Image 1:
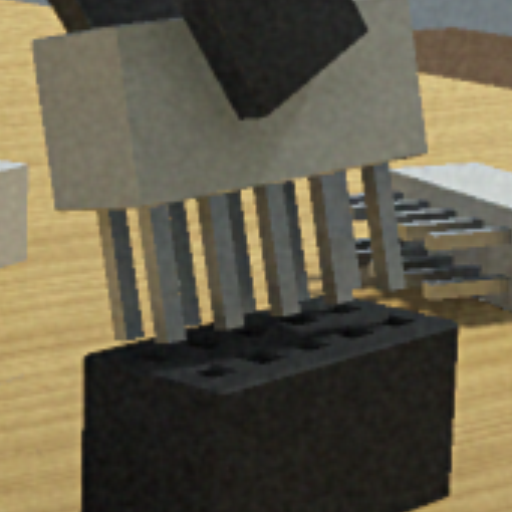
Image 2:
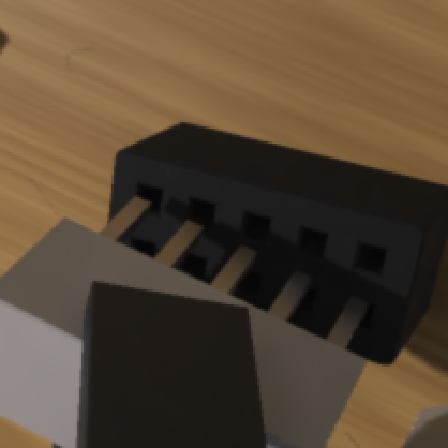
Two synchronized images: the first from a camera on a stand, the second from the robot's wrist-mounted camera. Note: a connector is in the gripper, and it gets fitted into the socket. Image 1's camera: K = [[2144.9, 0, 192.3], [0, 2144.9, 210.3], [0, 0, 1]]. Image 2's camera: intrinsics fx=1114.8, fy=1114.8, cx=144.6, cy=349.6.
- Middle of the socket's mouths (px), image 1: (278, 337)
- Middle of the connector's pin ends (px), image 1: (263, 313)
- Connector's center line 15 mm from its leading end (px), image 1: (245, 184)
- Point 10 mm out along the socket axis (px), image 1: (281, 251)
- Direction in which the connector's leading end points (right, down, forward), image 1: [0.14, 0.99, 0.07]
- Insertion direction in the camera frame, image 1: [-0.03, 0.98, 0.20]
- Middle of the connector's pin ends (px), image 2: (238, 278)
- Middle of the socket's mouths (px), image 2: (251, 256)
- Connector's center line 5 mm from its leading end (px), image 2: (225, 297)
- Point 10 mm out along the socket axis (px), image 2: (224, 278)
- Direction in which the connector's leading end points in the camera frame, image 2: [0.42, -0.53, 0.73]
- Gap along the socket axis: 0.002 m
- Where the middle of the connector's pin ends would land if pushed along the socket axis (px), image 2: (244, 273)
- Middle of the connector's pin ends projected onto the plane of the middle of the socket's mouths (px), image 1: (262, 332)
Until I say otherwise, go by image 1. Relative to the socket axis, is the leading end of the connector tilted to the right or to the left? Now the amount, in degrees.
Right, 10°
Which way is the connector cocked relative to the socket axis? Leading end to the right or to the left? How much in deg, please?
Right, 10°
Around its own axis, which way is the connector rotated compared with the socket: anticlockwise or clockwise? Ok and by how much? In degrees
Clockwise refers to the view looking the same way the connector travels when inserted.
Clockwise, 11°
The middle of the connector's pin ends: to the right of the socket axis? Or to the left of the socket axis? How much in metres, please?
Left, 0.002 m
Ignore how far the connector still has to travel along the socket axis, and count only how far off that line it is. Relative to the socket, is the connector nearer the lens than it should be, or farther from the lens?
Farther
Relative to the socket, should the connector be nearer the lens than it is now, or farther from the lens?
Nearer
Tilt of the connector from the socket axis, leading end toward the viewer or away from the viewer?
Toward
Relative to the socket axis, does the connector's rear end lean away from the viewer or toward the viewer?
Away
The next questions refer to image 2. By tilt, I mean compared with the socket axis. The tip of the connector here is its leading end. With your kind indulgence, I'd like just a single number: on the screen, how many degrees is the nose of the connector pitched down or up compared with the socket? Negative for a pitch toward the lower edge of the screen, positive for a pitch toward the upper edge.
+12°
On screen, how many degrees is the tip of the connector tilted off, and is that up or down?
12°, up
